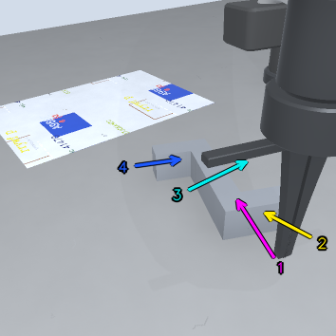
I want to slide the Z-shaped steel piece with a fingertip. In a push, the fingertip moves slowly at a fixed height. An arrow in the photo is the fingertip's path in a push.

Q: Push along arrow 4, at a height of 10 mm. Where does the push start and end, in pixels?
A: From (135, 165) to (179, 159)

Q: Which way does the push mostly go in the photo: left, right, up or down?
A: right

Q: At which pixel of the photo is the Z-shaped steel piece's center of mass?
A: (212, 183)

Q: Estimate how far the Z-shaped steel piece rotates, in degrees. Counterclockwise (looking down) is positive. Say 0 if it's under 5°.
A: -19
